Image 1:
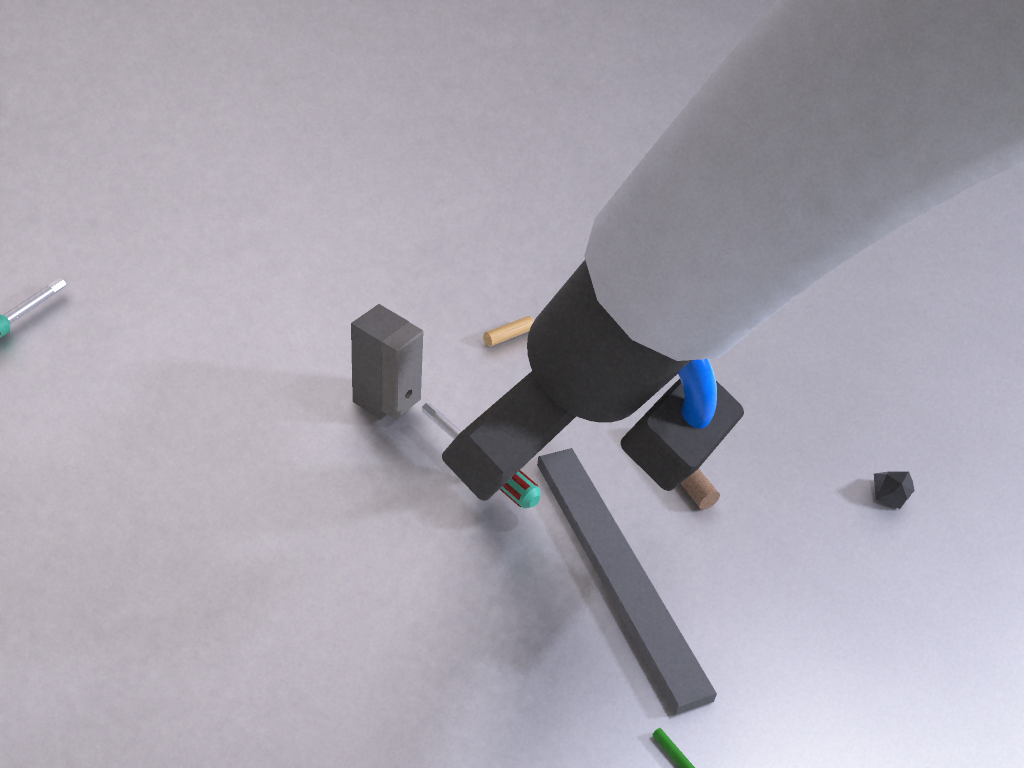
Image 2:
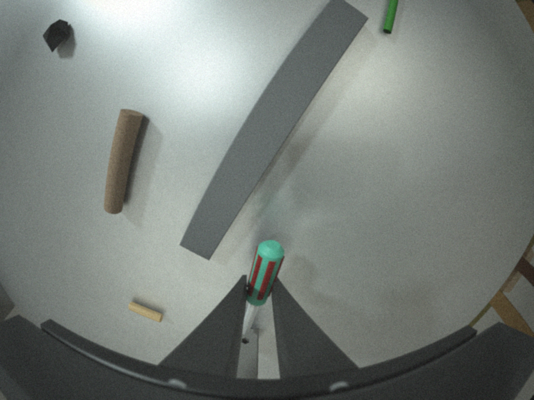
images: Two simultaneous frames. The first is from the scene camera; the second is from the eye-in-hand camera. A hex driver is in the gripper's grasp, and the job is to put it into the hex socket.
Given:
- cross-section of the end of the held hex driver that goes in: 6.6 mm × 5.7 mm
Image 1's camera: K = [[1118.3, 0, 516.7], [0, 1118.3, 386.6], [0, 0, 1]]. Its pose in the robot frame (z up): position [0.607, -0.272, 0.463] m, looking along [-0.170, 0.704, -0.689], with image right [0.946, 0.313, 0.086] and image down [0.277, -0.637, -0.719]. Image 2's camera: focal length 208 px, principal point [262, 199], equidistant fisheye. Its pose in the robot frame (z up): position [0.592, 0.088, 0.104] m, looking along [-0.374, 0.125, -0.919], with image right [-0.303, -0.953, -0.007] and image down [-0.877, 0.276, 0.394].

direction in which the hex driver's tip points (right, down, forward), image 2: [-0.21, 0.88, 0.42]
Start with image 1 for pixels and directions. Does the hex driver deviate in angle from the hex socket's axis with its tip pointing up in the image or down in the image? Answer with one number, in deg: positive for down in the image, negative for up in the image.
-7
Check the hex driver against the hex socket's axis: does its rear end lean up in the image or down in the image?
down
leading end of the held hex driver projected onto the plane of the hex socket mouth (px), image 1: [409, 396]
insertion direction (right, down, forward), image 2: [-0.02, 0.92, 0.39]
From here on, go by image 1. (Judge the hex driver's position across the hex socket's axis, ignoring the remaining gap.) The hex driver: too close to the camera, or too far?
Too far
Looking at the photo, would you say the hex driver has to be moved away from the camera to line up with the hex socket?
No
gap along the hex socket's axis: 12 mm
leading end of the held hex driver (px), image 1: [425, 406]
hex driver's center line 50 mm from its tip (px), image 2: [256, 295]
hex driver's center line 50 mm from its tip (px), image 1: [483, 457]
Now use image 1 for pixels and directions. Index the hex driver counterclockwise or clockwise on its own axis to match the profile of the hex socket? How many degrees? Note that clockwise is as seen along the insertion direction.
Can't tell exactly from this view: probably between 20° clockwise and 13° counterclockwise. A closer look or another angle would help.
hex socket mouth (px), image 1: [408, 394]
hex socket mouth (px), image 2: [245, 340]
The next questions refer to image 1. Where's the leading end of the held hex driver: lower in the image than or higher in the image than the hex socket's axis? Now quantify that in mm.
lower, 1 mm
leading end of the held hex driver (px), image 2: [244, 331]
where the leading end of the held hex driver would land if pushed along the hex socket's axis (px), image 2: [245, 338]
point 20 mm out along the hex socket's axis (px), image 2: [244, 328]
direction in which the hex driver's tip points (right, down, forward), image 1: [-0.67, -0.53, 0.52]
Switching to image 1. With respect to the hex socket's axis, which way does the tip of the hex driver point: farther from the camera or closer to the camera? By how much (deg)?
farther, 8°
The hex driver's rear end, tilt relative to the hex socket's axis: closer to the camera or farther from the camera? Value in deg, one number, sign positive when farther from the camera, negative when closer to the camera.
-8
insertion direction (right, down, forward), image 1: [-0.79, -0.47, 0.39]
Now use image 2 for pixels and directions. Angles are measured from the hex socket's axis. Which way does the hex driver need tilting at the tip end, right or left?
Right
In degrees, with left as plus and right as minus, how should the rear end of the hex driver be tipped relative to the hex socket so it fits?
+11°
